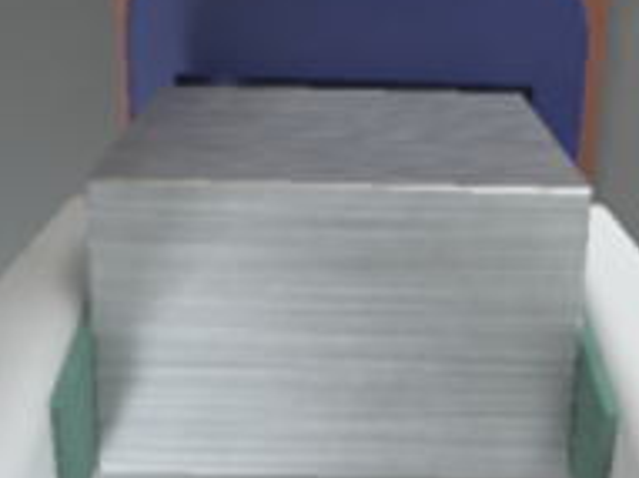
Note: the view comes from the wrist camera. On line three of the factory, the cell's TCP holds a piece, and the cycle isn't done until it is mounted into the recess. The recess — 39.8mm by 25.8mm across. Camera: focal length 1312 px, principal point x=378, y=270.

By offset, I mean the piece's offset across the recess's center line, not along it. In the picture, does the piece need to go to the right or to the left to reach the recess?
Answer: It needs to go to the right.

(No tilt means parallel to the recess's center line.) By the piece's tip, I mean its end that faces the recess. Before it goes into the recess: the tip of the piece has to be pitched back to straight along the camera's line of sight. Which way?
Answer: Toward the lens

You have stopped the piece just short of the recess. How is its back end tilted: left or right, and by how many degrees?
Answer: Right, 2°

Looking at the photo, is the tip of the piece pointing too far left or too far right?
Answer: It's pointing too far left.
